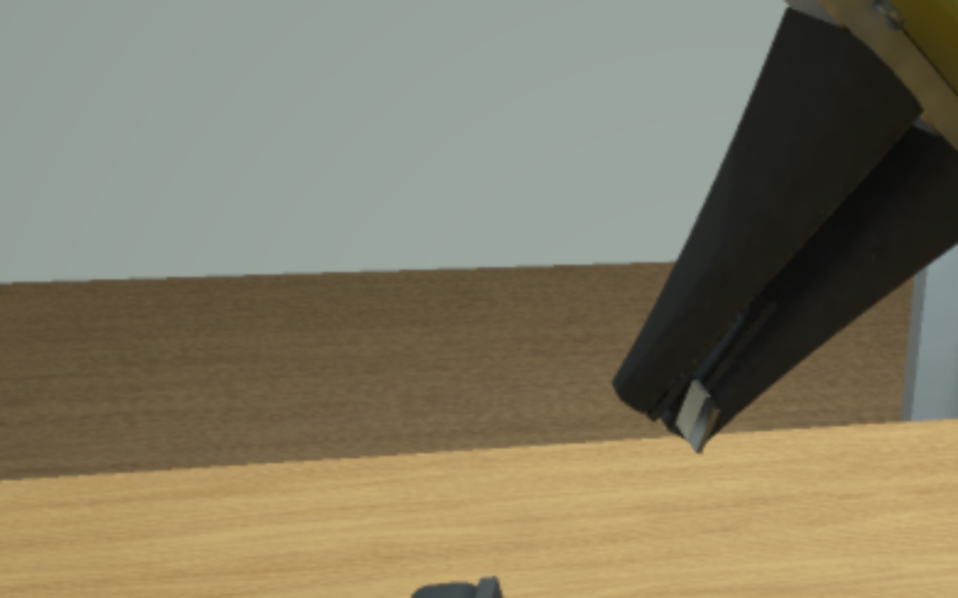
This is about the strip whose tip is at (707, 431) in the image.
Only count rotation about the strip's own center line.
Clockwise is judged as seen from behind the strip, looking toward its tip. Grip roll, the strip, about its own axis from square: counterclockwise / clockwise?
clockwise
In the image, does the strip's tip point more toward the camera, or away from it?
toward
